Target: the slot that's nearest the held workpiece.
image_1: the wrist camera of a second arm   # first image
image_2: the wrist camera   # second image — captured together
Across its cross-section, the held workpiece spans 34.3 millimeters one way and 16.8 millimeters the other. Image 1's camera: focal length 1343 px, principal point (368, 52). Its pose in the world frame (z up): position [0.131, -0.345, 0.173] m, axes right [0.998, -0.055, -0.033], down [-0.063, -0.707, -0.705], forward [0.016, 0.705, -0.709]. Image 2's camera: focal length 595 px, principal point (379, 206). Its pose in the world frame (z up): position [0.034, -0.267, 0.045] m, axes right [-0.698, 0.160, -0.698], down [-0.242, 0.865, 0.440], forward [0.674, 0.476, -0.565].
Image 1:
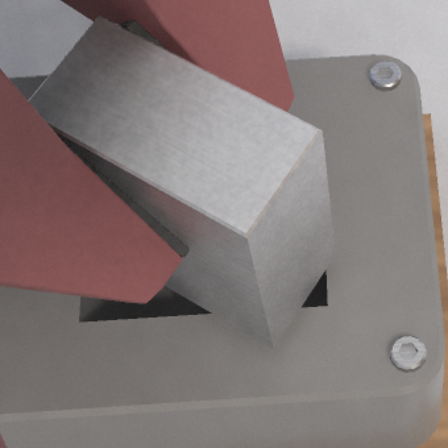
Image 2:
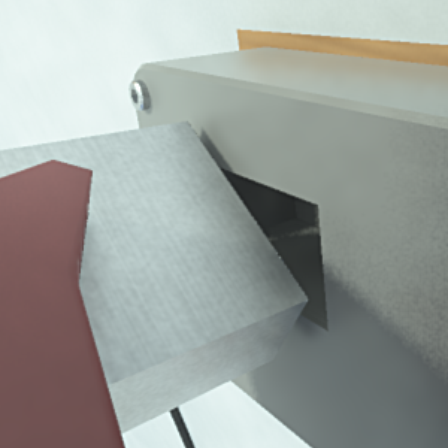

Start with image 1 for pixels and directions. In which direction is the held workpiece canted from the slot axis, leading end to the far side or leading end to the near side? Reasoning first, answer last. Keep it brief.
If it were straight, the held workpiece would be seen about 28° from end-on
It's seen about 25° from end-on
Its back end leans 28 - 25 = 3° to the near side, so its leading end points to the far side
Answer: far side
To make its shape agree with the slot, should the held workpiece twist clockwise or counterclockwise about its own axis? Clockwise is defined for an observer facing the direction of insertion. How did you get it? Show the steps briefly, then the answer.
Across its leading end, its midline runs from (175, 292) to (239, 202)
Matched to the slot, that would run from (207, 299) to (207, 195)
So it's rolled about 34° clockwise
Answer: counterclockwise
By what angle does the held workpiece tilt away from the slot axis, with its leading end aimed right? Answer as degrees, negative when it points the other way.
1
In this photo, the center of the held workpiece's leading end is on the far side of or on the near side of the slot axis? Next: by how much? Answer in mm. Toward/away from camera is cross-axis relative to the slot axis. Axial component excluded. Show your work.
Image 1: leading end at (207, 246), slot at (204, 256)
Image 2: leading end at (231, 238), slot at (247, 233)
Let g be the gap along the axis, d the offset away from image 1's camera, and s the offset to the right in image 1
s ≈ 0.9 mm
In image 1 it looks 1.2 mm out along the axis: 0.46 g + 0.89 d = 1.2
In image 2 it looks 2.5 mm out along the axis: 0.89 g + 0.1 d + 0.45 s = 2.5
Solving: g = 2.3 mm, d = 0.1 mm
Answer: far side, 0.1 mm
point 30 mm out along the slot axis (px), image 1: (175, 154)
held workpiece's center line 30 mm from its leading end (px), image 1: (179, 152)
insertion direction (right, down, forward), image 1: [0.02, 0.57, 0.82]
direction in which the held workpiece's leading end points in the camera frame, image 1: [0.02, 0.53, 0.85]
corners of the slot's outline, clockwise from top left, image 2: (181, 152), (318, 204), (328, 331), (198, 253)
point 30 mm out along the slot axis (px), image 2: (33, 311)
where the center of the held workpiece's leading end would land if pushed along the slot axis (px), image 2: (245, 234)
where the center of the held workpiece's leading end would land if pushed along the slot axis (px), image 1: (209, 253)
